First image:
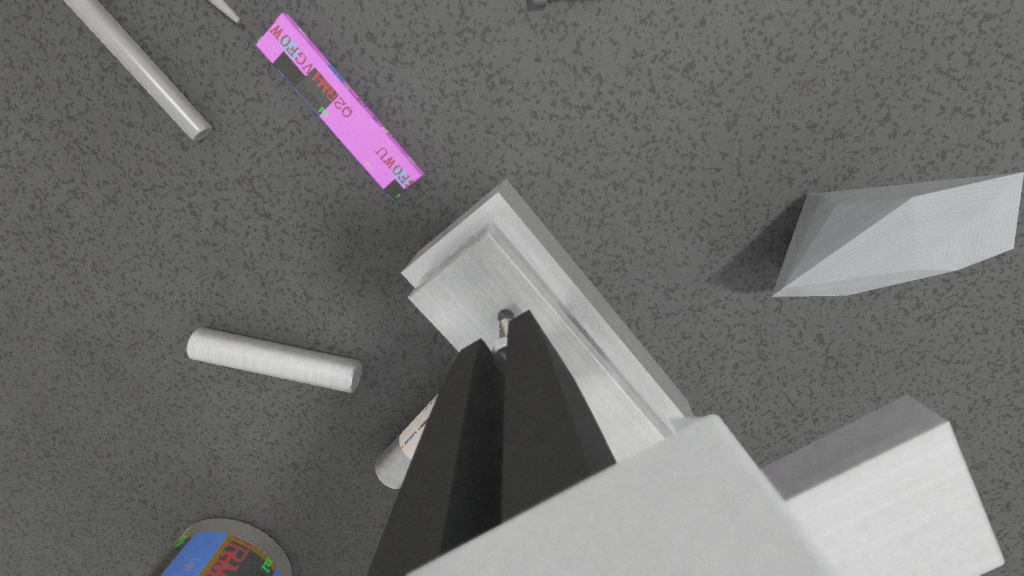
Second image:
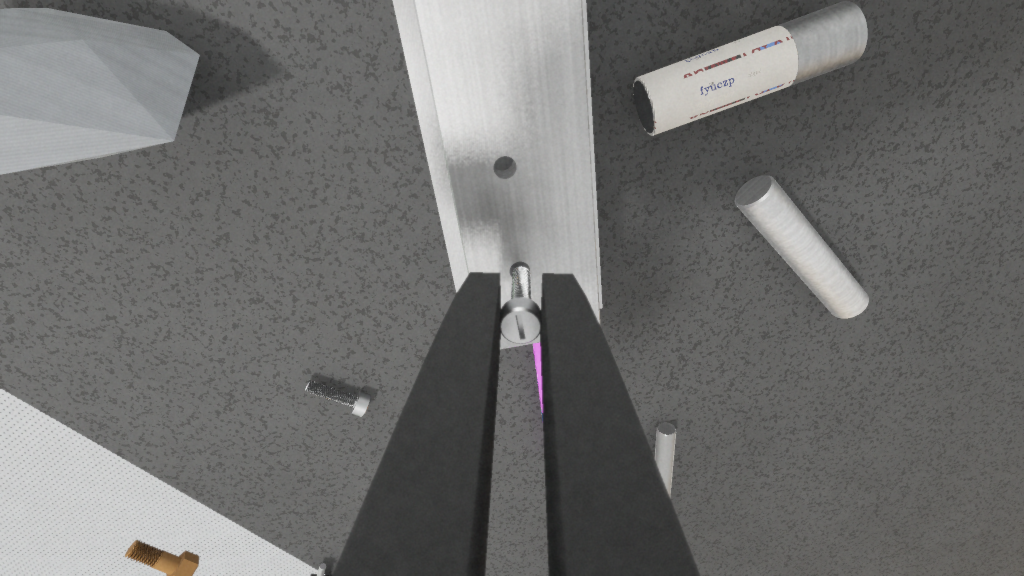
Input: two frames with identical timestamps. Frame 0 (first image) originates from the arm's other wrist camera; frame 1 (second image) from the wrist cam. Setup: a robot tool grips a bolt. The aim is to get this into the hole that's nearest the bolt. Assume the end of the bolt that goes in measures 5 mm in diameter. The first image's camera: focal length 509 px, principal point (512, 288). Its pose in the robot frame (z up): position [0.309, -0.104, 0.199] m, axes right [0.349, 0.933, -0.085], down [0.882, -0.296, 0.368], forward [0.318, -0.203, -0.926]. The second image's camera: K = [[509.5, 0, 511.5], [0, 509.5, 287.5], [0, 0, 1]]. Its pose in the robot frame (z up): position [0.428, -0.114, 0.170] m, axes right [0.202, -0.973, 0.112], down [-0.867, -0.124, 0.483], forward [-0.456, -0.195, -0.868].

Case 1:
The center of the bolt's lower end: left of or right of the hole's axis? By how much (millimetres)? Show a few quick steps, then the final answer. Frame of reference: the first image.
Leading end at (506, 325), hole at (505, 316)
Gap along the axis ≈ 4.3 mm
Pushed straight in, it lands at (508, 319)
Its miss has a component of 2.8 px right
Scale that way ≈ 3.07 px/mm
Offset = 2.8 / 3.07 = 0.9 mm
Answer: right, 0.9 mm

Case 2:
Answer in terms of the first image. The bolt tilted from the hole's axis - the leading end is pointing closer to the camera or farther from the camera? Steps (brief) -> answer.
Leading end at (506, 325)
10 mm back along its center line: (507, 337)
If it were straight, that would be at (503, 339)
The difference has a component of 2.7 px closer to the camera
At about 2.97 px/mm, that's 2.7 / 2.97 = 0.9 mm
Its tail end leans asin(0.9 / 10) = 5° that way, so its leading end points farther from the camera
Answer: farther

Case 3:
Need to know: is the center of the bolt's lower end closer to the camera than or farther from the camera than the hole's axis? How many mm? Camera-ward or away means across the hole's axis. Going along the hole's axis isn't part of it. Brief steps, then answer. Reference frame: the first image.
The first image: leading end at (506, 325), hole at (505, 316)
The second image: leading end at (521, 274), hole at (519, 270)
Let g be the gap along the axis, d the offset away from the first image's camera, and s the offset to the right in the first image
s ≈ 0.9 mm
In the first image it looks 2.5 mm out along the axis: 0.43 g + 0.9 d - 0.01 s = 2.5
In the second image it looks 1.0 mm out along the axis: 0.47 g - 0.47 d - 0.75 s = 1.0
Solving: g = 4.3 mm, d = 0.7 mm
Answer: farther, 0.7 mm

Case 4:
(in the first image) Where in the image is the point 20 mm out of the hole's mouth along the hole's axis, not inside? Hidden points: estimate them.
(499, 346)

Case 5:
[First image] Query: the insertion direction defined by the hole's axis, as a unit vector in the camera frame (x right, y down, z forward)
[0.09, -0.37, 0.93]

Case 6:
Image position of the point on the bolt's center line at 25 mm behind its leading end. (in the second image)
(520, 326)

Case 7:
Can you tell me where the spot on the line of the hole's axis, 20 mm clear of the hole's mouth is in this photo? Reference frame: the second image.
(530, 309)

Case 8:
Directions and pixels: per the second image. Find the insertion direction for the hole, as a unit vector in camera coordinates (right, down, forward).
[-0.11, -0.48, 0.87]

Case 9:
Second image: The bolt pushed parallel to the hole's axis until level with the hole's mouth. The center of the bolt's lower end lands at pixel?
(519, 267)
